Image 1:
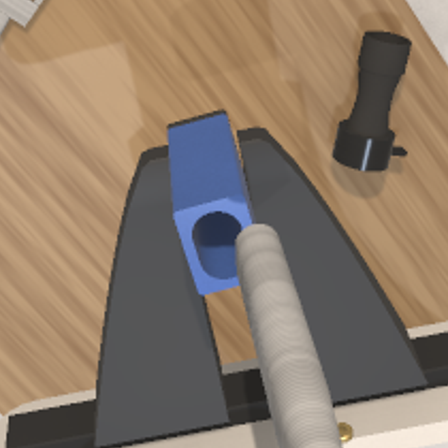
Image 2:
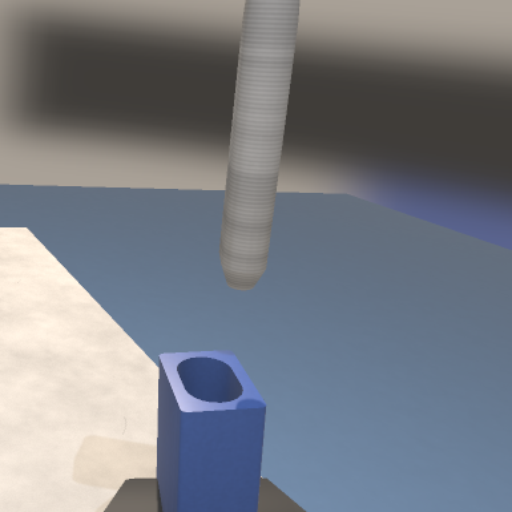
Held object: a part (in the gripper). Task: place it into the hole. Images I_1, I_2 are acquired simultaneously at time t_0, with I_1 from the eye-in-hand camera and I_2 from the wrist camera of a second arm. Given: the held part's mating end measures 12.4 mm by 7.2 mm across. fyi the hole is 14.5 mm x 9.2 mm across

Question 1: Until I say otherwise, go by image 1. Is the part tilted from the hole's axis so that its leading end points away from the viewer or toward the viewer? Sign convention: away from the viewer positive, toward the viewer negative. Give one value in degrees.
-2
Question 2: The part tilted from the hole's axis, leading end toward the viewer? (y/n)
Yes
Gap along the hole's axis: 13.9 mm
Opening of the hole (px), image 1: (220, 245)
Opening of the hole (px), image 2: (208, 378)
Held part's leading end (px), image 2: (239, 281)
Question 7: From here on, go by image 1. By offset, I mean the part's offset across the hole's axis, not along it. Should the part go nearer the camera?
No
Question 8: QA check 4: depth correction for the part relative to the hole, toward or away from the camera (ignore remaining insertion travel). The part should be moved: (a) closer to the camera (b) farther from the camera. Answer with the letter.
b
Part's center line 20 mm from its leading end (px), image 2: (252, 164)
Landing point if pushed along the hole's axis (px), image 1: (245, 203)
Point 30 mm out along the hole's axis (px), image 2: (217, 199)
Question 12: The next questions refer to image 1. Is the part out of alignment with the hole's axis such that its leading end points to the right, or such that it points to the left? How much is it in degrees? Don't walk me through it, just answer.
2 degrees left
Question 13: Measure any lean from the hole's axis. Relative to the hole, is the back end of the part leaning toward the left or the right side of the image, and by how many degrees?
Toward the right side, 2 degrees
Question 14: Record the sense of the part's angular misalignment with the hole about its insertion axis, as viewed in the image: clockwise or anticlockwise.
clockwise
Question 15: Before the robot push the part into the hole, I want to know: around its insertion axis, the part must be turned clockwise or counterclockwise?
Counterclockwise
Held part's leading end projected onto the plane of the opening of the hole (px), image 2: (234, 355)
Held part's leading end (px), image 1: (254, 243)
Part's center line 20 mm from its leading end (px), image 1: (274, 316)
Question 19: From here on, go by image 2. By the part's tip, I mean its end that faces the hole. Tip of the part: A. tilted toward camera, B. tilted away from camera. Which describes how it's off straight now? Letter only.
B
